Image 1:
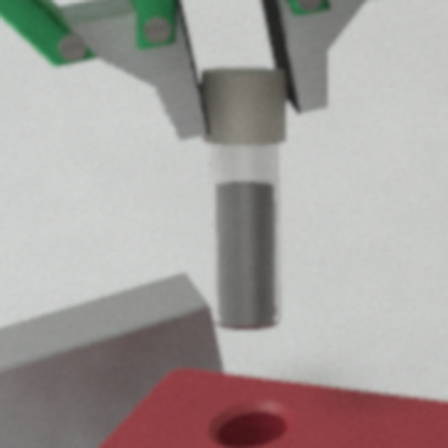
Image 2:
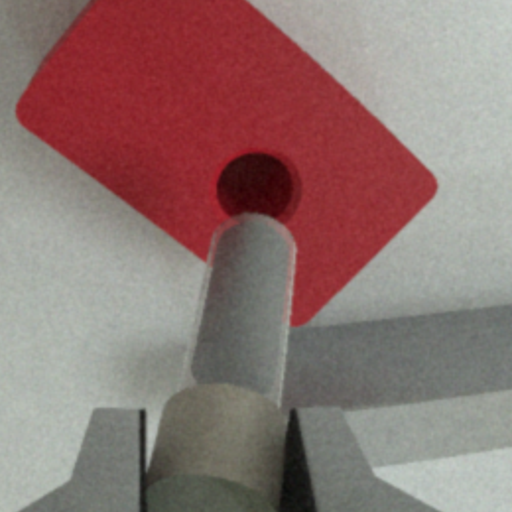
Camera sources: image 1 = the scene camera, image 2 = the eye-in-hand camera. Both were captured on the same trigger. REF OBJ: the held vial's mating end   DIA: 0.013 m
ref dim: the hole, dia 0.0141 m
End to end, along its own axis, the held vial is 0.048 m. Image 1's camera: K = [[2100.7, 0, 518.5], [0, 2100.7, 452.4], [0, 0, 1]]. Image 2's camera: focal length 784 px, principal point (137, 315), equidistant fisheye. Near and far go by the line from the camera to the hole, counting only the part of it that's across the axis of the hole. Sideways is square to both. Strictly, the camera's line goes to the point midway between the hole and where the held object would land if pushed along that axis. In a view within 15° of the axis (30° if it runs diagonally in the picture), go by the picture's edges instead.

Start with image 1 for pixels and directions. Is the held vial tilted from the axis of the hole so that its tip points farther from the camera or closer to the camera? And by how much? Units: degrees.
17° closer
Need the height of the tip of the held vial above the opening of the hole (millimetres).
22
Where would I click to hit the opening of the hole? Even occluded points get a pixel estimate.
(250, 424)
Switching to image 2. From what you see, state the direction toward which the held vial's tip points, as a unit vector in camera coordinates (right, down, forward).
[0.21, -0.70, 0.69]
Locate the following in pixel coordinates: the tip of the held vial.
(254, 244)
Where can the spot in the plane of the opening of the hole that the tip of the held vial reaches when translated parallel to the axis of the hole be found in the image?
(237, 192)
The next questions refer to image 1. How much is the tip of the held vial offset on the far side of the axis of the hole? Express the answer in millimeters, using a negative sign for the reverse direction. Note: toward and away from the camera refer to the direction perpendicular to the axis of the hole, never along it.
1
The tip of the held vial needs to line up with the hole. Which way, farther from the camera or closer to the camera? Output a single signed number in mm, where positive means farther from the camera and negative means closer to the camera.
-1
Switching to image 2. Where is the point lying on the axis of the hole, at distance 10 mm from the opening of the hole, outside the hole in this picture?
(264, 213)
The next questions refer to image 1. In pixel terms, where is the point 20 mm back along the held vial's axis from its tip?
(245, 220)
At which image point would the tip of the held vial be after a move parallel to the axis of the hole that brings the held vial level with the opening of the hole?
(266, 419)
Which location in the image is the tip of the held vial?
(247, 324)
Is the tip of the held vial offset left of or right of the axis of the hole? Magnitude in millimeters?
3 mm right
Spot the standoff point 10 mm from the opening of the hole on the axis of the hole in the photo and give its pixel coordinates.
(241, 381)
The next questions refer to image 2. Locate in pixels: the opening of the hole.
(255, 192)
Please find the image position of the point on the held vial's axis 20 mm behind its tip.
(239, 337)
